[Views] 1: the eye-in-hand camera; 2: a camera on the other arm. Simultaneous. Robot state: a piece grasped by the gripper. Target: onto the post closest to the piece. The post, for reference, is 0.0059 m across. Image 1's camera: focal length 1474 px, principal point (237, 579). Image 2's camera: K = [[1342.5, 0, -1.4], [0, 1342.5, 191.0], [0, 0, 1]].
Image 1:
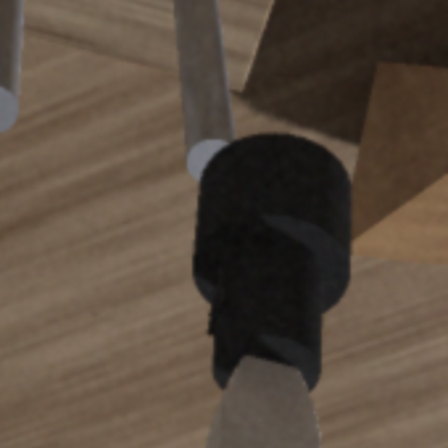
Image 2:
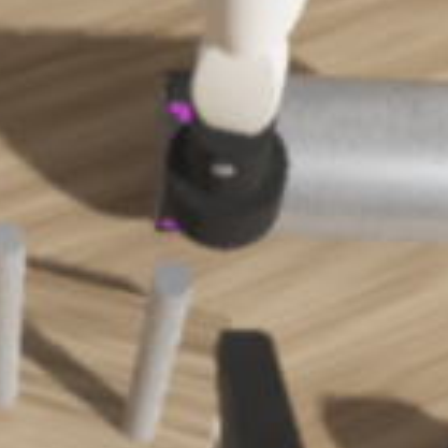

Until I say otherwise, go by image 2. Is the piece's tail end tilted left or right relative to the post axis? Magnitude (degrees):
3° left
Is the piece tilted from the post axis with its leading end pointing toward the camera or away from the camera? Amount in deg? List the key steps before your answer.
If it were straight, the piece would be seen about 36° from end-on
It's seen about 24° from end-on
Its tail end leans 36 - 24 = 12° toward the camera, so its leading end points away from the camera
Answer: 12° away
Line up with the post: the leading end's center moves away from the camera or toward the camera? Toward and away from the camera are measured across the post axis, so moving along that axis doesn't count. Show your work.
Image 2: leading end at (222, 197), post at (172, 278)
Image 1: leading end at (275, 190), post at (212, 162)
Let g be the gap along the axis, d the offset away from image 2's camera, and s the offset to the right in image 2
s ≈ 4.0 mm
In image 2 it looks 12.6 mm out along the axis: 0.53 g + 0.85 d - 0.02 s = 12.6
In image 1 it looks 3.5 mm out along the axis: 0.54 g - 0.78 d + 0.33 s = 3.5
Solving: g = 13.5 mm, d = 6.5 mm
Answer: toward
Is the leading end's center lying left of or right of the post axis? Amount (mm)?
4.0 mm right
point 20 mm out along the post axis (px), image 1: (223, 267)
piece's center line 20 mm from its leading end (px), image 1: (268, 335)
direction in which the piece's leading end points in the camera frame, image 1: [0.05, -0.85, 0.52]
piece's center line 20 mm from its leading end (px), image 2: (230, 134)
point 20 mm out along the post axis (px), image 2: (190, 202)
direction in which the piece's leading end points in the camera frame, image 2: [0.10, 0.40, 0.91]
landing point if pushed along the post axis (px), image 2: (208, 249)
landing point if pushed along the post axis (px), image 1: (264, 121)
